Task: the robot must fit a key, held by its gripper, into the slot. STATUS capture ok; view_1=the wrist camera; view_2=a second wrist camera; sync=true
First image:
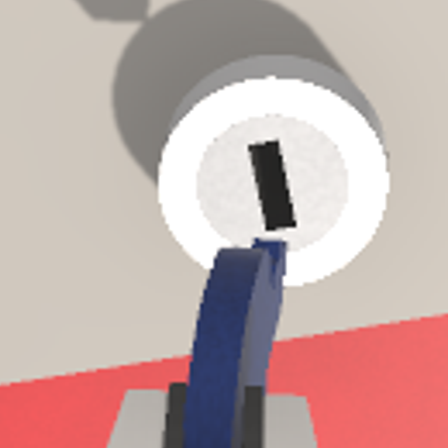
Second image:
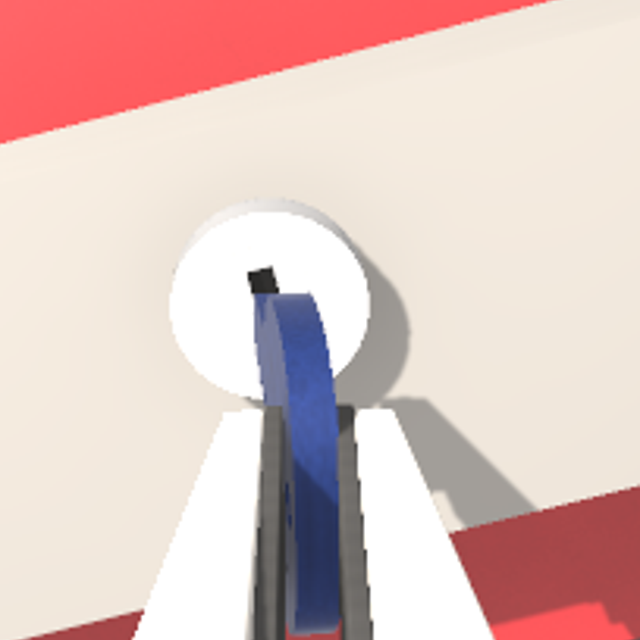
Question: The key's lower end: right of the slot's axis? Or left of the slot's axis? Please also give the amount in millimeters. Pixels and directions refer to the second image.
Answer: 0 mm

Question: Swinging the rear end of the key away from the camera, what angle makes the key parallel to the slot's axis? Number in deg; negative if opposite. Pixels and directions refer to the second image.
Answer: -1.2

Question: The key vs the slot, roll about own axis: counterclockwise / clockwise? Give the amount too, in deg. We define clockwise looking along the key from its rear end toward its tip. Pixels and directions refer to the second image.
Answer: clockwise, 13.6°

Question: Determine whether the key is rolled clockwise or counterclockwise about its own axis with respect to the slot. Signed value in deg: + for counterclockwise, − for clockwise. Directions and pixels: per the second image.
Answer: -13.6

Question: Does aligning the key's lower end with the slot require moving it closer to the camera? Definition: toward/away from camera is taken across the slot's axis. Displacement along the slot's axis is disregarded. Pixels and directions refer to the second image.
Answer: no
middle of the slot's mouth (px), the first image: (272, 186)
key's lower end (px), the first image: (273, 253)
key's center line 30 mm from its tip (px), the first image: (230, 414)
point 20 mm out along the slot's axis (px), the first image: (264, 282)
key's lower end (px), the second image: (265, 323)
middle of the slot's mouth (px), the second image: (270, 307)
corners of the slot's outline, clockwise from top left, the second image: (245, 272), (272, 265), (293, 341), (267, 348)
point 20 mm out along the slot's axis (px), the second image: (272, 374)
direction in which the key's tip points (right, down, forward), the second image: [-0.12, -0.30, 0.95]
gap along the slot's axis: 10 mm
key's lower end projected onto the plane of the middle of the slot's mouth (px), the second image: (265, 291)
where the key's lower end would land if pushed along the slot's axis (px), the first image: (276, 204)

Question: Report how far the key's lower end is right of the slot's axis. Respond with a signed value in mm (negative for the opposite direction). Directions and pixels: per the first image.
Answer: 1
